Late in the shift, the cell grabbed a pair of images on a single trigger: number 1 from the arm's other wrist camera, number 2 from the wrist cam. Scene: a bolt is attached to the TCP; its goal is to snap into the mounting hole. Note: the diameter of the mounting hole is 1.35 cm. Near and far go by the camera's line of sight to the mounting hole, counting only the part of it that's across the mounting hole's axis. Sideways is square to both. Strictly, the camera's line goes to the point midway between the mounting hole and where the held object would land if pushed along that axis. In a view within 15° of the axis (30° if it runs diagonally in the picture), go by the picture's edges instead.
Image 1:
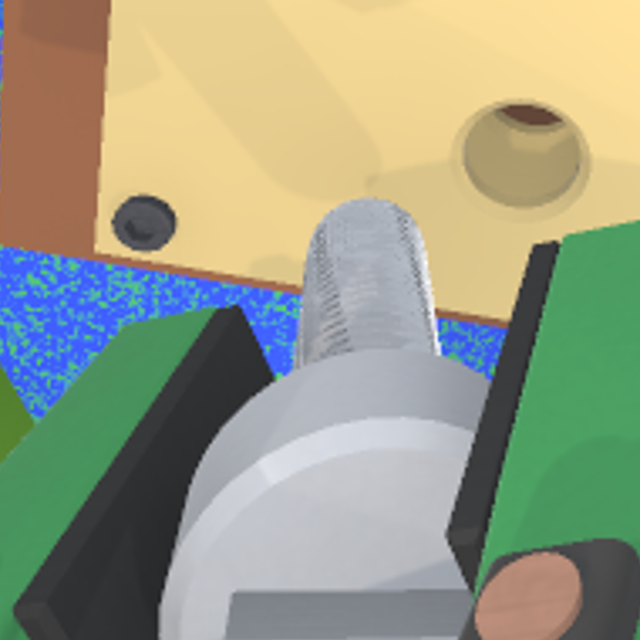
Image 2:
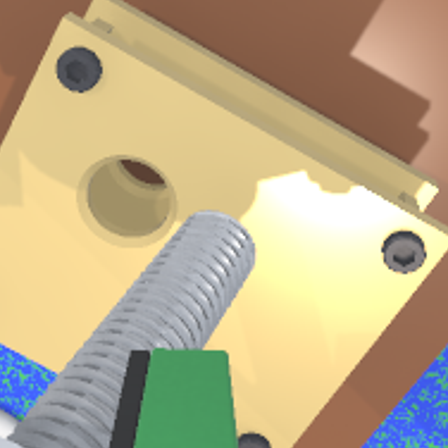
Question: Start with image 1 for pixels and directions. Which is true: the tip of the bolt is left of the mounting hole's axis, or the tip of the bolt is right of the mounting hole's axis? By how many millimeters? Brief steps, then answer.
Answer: Leading end at (366, 250), mounting hole at (520, 162)
Gap along the axis ≈ 10.9 mm
Pushed straight in, it lands at (388, 195)
Its miss has a component of 117.5 px left
Scale that way ≈ 8.88 px/mm
Offset = 117.5 / 8.88 = 13.2 mm
Final answer: left, 13.2 mm
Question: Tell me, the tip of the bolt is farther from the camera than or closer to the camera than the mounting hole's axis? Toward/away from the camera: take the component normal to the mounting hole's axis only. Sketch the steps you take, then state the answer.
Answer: Image 1: leading end at (366, 250), mounting hole at (520, 162)
Image 2: leading end at (219, 244), mounting hole at (126, 202)
Let g be the gap along the axis, d the offset away from image 1's camera, and s the offset to the right in image 1
s ≈ -13.2 mm
In image 1 it looks 11.7 mm out along the axis: 0.5 g + 0.86 d + 0.09 s = 11.7
In image 2 it looks -0.8 mm out along the axis: 0.48 g - 0.87 d - 0.11 s = -0.8
Solving: g = 10.9 mm, d = 8.6 mm
Final answer: farther
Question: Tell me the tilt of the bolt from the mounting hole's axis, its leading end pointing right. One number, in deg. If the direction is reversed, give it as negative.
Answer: -9
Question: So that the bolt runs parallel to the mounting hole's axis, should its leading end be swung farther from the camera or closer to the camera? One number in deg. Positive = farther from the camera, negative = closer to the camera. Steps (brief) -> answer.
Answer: If it were straight, the bolt would be seen about 36° from end-on
It's seen about 21° from end-on
Its tail end leans 36 - 21 = 15° closer to the camera, so its leading end points farther from the camera
Final answer: -15
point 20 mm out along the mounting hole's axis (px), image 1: (500, 264)
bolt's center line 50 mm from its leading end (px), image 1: (370, 534)
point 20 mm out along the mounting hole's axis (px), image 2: (92, 267)
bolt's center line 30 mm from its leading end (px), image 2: (112, 391)
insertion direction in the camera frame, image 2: [0.12, -0.37, 0.92]
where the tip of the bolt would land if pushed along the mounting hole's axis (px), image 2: (227, 210)
